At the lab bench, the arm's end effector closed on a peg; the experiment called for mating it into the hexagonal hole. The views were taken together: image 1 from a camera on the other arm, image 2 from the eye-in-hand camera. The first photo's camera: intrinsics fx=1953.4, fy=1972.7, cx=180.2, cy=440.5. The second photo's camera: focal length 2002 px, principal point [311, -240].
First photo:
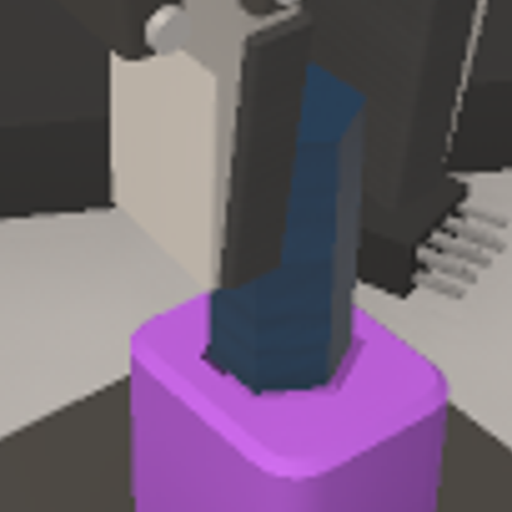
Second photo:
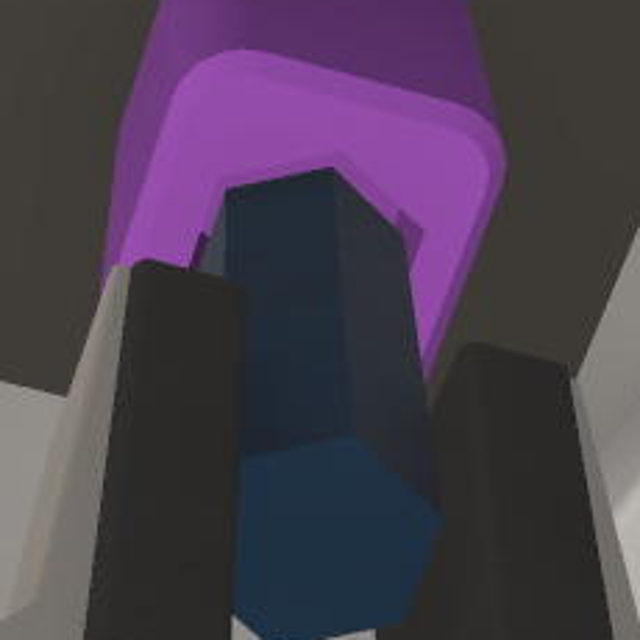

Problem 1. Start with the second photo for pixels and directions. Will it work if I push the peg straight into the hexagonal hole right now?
Yes. It's lined up and straight, so guide it straight in.
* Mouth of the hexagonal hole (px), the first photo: [283, 349]
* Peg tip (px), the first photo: [280, 349]
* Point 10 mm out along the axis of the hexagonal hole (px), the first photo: [285, 288]
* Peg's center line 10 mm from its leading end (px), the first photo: [282, 288]
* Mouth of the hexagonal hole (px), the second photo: [304, 257]
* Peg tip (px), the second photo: [299, 257]
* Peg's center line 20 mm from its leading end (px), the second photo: [305, 395]
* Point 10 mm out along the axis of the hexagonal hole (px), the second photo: [307, 322]
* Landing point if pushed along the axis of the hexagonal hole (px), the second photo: [299, 256]
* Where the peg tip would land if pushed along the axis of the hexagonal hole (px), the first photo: [280, 351]
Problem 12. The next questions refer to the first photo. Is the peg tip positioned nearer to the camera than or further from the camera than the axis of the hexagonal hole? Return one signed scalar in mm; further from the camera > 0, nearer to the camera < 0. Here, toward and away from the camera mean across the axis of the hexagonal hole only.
0
